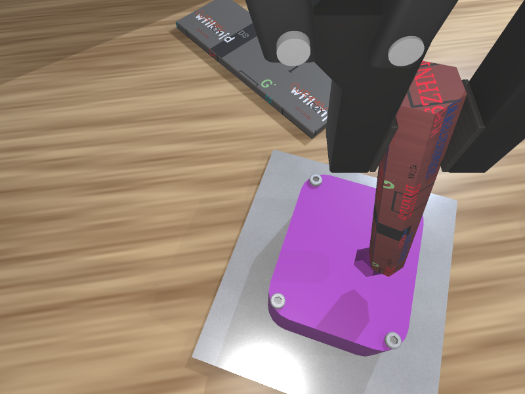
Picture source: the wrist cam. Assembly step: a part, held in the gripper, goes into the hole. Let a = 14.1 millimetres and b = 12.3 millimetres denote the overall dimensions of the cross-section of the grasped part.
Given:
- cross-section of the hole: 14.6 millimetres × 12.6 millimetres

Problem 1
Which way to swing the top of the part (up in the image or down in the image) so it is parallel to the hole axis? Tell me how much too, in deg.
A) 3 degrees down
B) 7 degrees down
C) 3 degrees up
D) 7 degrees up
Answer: A
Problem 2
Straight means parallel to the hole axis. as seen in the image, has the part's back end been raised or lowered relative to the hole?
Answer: it's been raised.
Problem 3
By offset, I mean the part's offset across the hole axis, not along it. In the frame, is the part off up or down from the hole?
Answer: down
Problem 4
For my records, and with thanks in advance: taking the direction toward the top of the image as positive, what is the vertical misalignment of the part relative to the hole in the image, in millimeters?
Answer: -3.6 mm
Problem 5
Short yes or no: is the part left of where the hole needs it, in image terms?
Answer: No
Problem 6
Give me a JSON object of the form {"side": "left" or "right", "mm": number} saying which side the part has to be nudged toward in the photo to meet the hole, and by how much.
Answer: {"side": "left", "mm": 2.4}
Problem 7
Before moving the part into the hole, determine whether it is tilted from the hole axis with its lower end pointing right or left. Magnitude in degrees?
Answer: Right, 12 degrees
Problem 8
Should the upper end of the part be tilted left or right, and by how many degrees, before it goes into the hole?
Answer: Right, 12 degrees
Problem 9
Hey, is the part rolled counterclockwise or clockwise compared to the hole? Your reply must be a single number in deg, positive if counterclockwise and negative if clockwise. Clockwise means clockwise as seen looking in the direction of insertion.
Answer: 19
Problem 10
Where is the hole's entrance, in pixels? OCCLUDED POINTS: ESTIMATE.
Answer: (369, 261)
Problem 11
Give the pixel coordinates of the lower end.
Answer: (385, 259)
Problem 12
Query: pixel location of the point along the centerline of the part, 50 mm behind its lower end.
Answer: (399, 198)
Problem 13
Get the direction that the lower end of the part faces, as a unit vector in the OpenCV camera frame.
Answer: [0.21, 0.49, 0.84]
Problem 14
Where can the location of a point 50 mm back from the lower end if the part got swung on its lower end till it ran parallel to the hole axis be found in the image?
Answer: (439, 204)
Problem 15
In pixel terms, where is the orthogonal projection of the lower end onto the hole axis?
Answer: (378, 251)
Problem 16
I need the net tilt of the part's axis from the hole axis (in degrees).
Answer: 12 degrees
